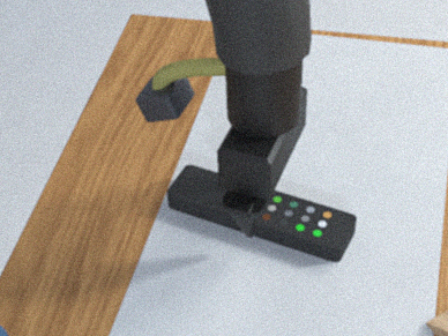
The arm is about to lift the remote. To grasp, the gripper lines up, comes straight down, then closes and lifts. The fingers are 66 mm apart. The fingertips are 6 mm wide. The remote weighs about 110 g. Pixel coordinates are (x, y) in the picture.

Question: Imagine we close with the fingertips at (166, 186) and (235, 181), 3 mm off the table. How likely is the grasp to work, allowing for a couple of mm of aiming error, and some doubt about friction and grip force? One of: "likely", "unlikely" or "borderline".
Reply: unlikely
